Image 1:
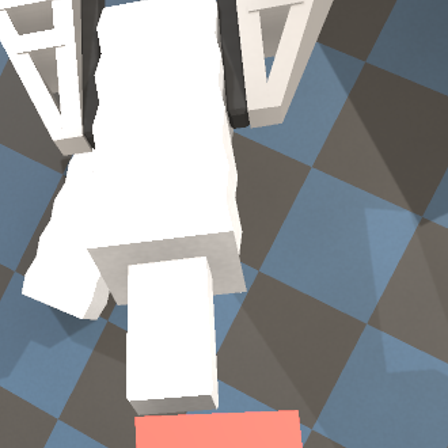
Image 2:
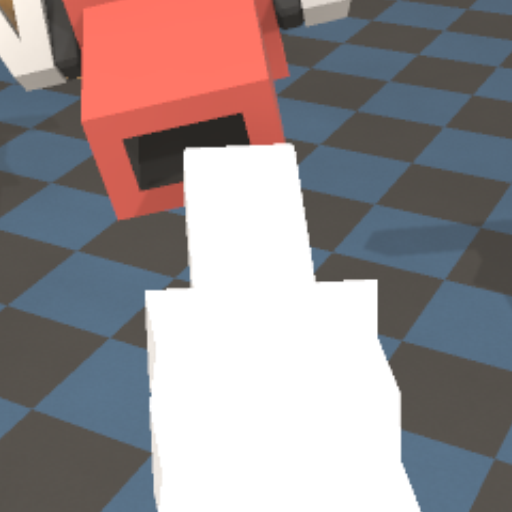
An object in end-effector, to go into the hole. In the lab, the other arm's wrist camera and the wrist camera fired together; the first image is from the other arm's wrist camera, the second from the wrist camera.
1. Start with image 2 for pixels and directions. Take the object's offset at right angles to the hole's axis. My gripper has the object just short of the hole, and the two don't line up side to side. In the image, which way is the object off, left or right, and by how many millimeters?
Right, 3.6 mm

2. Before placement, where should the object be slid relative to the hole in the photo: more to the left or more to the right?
It should be slid more to the left.

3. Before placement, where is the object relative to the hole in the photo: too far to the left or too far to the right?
It's too far to the right.

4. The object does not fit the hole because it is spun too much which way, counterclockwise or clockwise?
clockwise

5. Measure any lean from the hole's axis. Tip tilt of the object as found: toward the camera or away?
As found, the tip is tilted 12° toward the camera.

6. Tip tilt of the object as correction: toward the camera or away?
As correction, the tip should be tilted 12° away from the camera.
